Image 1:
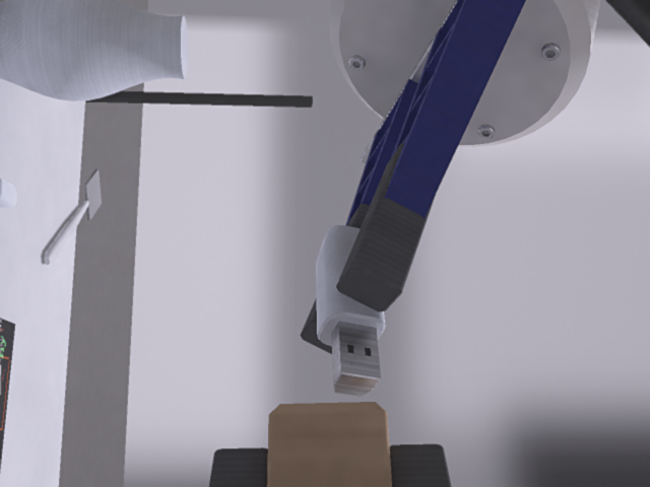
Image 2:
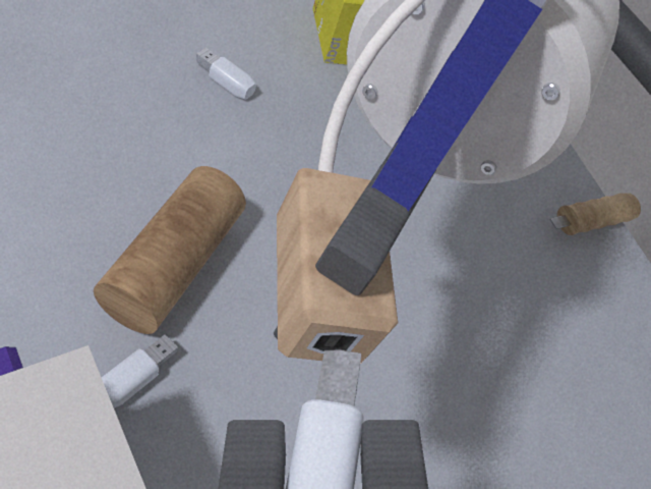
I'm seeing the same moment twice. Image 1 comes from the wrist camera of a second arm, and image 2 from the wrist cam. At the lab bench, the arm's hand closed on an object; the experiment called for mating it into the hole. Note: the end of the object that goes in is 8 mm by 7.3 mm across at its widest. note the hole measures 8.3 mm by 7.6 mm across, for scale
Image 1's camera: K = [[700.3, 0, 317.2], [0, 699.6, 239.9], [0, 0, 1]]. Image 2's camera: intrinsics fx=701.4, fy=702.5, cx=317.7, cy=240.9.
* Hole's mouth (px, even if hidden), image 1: [331, 416]
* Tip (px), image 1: [354, 386]
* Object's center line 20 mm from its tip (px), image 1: [349, 301]
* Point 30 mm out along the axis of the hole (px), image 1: [327, 272]
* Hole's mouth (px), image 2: [333, 343]
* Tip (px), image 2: [342, 359]
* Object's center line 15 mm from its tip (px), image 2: [330, 430]
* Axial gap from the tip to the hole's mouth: 5.8 mm
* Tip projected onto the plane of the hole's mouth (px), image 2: [340, 333]
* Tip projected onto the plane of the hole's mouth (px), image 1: [355, 416]
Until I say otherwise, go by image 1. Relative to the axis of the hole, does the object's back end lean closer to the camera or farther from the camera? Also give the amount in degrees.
12.8° farther
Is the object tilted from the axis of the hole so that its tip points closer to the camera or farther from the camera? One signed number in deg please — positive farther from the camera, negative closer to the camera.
-12.8
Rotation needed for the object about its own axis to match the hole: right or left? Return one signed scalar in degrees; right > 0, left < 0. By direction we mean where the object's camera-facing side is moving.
-19.5
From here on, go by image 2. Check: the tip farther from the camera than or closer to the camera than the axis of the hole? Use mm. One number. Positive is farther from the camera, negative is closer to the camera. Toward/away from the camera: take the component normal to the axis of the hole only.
-4.3
